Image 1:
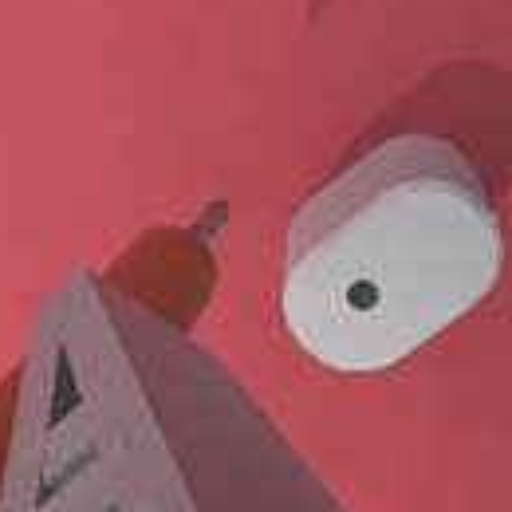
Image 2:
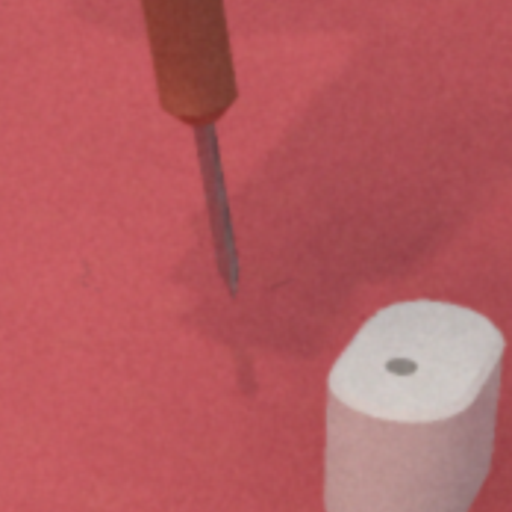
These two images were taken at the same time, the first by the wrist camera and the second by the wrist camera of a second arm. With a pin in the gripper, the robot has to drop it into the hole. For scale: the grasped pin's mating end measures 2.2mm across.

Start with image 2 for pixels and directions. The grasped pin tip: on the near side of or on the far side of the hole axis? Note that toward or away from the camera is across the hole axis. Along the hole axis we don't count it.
Far side
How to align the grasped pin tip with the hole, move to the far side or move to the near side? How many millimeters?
4.0 mm to the near side
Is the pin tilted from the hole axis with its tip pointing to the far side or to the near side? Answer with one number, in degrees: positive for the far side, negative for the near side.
-1
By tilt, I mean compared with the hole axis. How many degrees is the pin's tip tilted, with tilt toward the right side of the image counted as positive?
9°
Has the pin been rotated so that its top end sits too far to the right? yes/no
no
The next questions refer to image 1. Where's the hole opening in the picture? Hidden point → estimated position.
(363, 295)
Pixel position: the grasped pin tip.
(225, 201)
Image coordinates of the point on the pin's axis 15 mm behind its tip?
(190, 246)
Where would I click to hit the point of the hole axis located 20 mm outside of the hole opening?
(370, 389)
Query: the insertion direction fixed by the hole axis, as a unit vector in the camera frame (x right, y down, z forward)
[0.20, -0.49, 0.85]
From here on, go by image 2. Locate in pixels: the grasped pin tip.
(233, 298)
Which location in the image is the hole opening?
(401, 366)
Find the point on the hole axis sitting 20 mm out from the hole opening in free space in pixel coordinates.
(413, 192)
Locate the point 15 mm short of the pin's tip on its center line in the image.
(210, 165)
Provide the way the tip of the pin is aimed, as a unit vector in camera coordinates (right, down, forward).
[0.11, 0.79, 0.60]
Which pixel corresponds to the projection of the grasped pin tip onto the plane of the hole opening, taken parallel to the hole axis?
(233, 341)
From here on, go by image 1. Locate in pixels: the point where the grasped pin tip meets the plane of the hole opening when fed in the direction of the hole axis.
(229, 183)
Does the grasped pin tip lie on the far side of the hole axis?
No
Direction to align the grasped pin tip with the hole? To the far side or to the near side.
Far side
